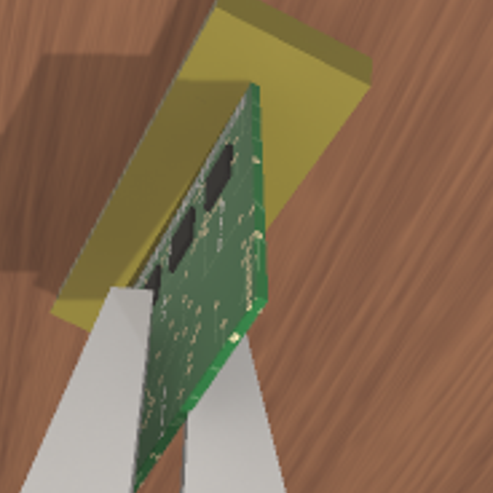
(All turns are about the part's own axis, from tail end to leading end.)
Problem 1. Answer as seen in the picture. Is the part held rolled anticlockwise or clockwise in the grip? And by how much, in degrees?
clockwise, 20°

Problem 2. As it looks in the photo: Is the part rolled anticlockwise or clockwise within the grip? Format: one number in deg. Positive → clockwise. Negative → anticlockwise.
20

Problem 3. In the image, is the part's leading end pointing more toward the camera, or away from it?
away

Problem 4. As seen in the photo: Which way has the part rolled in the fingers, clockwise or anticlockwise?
clockwise
